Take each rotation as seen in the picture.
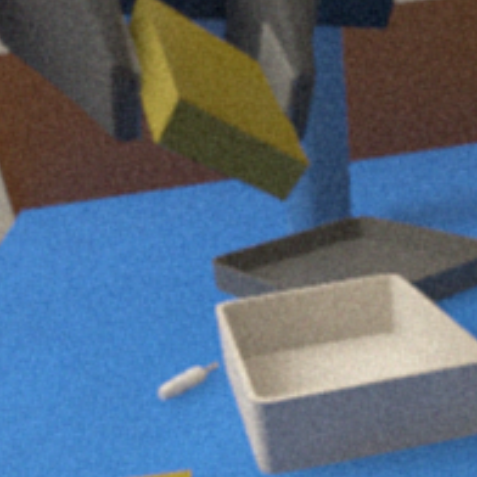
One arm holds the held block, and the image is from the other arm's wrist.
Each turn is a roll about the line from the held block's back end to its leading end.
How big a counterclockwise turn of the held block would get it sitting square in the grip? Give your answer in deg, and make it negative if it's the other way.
25
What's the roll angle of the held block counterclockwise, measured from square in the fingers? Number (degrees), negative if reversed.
-25
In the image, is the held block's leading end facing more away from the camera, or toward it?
Toward
